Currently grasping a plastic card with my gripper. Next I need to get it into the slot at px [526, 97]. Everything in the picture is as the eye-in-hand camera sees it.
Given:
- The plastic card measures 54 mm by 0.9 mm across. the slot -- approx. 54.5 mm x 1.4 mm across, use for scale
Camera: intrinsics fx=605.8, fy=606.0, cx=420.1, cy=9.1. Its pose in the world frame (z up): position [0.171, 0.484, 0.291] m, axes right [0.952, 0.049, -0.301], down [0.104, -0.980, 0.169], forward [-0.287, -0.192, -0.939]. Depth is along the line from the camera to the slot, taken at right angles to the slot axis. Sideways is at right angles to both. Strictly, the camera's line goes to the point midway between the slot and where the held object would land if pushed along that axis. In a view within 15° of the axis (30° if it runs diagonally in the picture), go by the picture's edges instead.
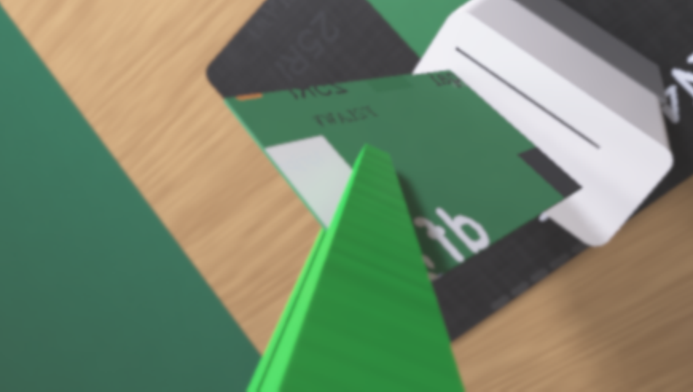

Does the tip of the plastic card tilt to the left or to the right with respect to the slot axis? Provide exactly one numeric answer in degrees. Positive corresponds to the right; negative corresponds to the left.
+21.0
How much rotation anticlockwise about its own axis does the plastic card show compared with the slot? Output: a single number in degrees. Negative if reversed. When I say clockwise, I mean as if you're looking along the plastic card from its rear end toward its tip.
+2.0
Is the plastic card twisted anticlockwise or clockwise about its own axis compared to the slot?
Anticlockwise
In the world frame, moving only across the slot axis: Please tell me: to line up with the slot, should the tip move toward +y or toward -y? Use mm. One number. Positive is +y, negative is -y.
+5.7
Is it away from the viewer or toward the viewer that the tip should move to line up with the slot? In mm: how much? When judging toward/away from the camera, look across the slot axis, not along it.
Toward, 6.2 mm
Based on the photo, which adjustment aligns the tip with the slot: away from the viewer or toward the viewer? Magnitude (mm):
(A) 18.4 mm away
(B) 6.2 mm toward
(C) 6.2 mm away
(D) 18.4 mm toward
B
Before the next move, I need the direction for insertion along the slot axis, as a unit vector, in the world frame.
[0.00, 0.00, -1.00]
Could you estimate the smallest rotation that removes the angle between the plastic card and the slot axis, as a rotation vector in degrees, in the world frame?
[8, 20, 0]
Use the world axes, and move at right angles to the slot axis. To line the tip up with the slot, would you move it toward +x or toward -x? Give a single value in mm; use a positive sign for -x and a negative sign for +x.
-2.6
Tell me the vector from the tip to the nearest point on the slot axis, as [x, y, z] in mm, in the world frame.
[2.6, 5.7, 0.0]
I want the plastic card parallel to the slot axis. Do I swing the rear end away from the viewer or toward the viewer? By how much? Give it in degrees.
Away, 1.4 deg
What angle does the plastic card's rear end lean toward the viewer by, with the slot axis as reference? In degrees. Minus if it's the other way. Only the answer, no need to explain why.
+1.4
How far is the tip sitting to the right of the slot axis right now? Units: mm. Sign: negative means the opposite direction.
-0.7
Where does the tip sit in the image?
[511, 124]
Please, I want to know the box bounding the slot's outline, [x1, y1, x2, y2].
[456, 47, 599, 148]
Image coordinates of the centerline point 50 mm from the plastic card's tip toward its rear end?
[411, 155]
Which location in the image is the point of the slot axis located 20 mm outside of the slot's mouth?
[516, 118]
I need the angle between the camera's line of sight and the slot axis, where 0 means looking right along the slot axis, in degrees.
19.5 deg
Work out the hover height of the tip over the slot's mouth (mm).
10.7 mm
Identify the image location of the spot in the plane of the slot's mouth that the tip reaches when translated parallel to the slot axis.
[516, 113]
